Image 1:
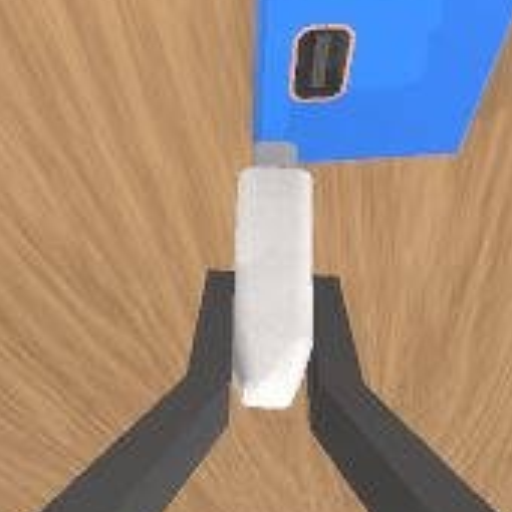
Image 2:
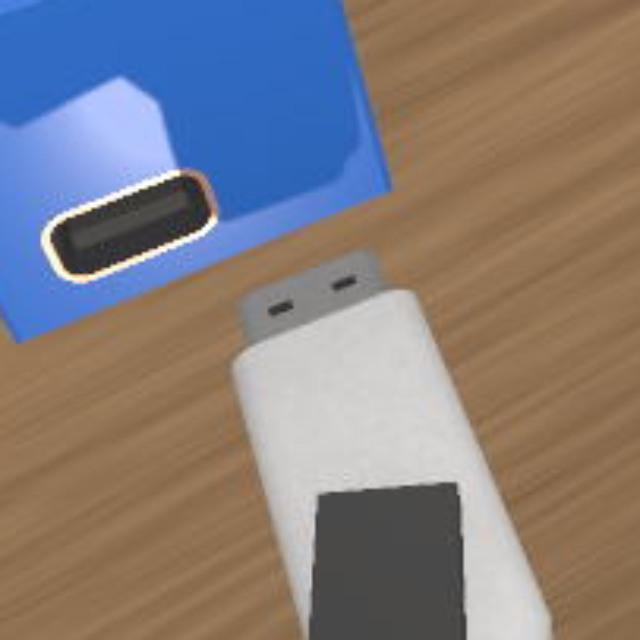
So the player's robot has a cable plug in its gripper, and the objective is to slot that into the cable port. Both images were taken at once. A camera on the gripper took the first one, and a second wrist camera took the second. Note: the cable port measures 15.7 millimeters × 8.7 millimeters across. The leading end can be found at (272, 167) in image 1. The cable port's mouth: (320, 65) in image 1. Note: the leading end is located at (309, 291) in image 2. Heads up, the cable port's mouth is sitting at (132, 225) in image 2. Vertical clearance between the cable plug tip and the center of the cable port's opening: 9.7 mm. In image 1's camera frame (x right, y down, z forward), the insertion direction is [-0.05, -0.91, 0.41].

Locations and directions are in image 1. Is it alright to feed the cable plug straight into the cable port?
No. Tilt the cable plug's back end 5.8° to the right, pivoting on its leading end. Turn it 2.3° anticlockwise, as seen from its back end. Move the cable plug 10.7 mm to the right and 13.0 mm toward the viewer. Then slide it straight in.
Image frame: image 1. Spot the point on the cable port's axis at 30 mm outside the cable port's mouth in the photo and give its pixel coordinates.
(342, 209)
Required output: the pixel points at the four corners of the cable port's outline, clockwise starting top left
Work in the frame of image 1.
(299, 30), (352, 26), (340, 96), (292, 99)
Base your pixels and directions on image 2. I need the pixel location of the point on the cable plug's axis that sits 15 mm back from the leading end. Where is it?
(354, 420)
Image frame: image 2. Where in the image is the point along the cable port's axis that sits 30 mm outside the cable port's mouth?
(186, 477)
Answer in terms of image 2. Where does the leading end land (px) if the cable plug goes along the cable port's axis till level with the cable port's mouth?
(286, 225)
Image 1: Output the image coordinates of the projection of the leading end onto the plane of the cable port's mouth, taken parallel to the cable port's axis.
(268, 126)
